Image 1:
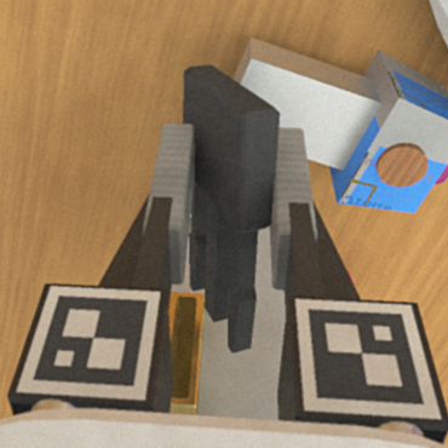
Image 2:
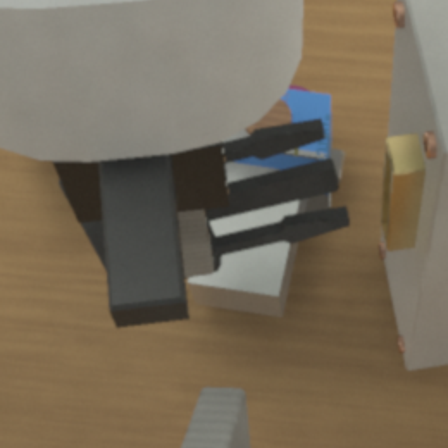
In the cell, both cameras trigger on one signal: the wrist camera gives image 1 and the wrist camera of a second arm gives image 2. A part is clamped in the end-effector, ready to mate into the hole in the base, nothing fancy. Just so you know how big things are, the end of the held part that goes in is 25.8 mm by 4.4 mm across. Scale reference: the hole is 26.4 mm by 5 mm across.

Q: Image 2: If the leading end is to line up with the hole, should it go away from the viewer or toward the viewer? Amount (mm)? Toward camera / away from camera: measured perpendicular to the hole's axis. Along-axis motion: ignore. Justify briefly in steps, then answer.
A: Image 2: leading end at (336, 173), hole at (386, 198)
Image 1: leading end at (218, 314), hole at (182, 343)
Let g be the gap along the axis, d the offset away from image 2's camera, and s the offset downward in image 2
s ≈ -6.1 mm
In image 2 it looks 9.2 mm out along the axis: 0.99 g + 0.12 d = 9.2
In image 1 it looks 7.8 mm across the axis (right is positive): 0.6 d - 0.8 s = 7.8
Solving: g = 8.7 mm, d = 4.9 mm
=> Toward, 4.9 mm
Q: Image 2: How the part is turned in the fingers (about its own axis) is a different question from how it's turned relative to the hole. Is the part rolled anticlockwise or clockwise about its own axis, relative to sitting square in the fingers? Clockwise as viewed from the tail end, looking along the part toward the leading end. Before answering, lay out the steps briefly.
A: Across its leading end, its midline runs from (321, 122) to (349, 220)
Square in the fingers, that would run from (324, 141) to (346, 202)
So it's rolled about 26° anticlockwise
=> Anticlockwise
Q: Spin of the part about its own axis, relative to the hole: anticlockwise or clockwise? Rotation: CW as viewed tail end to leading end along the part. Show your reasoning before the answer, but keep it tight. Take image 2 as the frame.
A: Across its leading end, its midline runs from (321, 122) to (349, 220)
Matched to the hole, that would run from (324, 141) to (346, 202)
So it's rolled about 26° anticlockwise
=> Anticlockwise
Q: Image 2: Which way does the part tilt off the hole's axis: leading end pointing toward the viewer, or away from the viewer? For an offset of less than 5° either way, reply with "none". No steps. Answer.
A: Toward
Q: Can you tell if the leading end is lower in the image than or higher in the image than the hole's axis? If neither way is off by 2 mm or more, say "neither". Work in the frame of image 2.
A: Higher
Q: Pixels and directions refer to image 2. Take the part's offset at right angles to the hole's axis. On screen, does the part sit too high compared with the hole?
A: Yes
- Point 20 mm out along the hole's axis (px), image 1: (181, 277)
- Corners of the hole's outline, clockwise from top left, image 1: (176, 296), (197, 297), (188, 398), (164, 397)
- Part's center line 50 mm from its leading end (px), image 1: (227, 94)
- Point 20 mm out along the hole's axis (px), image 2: (284, 213)
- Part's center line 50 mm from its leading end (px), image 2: (99, 230)
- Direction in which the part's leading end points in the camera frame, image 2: [0.97, -0.21, -0.12]
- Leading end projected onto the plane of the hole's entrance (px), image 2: (379, 167)
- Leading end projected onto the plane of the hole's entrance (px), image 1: (217, 341)
